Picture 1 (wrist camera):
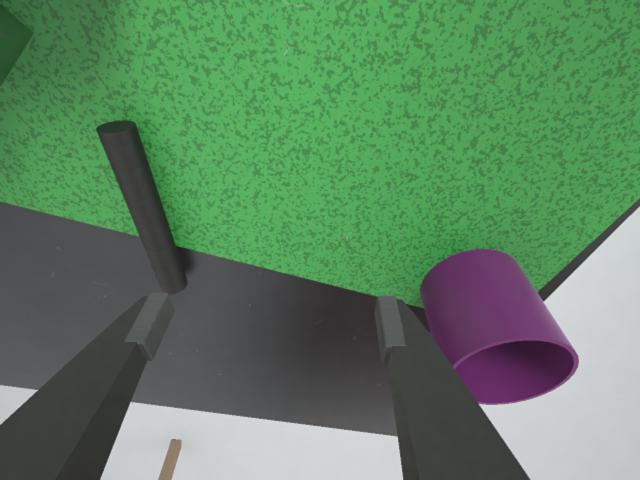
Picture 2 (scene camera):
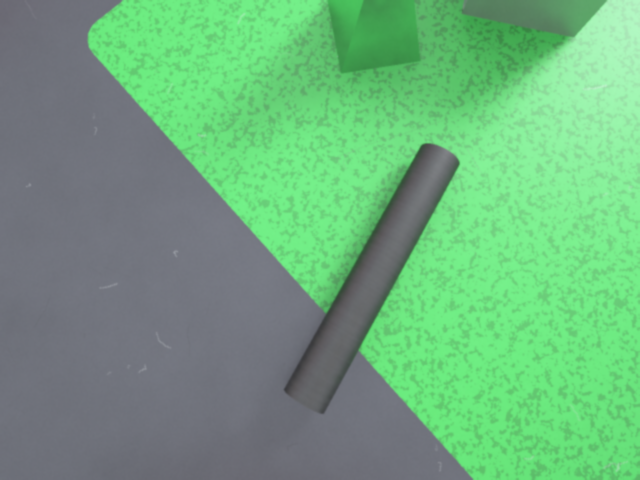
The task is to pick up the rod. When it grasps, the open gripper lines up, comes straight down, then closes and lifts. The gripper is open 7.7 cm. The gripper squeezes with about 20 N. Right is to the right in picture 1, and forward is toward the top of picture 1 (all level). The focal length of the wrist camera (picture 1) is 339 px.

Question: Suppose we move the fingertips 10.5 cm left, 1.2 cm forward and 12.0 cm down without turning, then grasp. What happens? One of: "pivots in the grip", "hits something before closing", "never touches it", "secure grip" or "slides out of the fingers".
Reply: secure grip
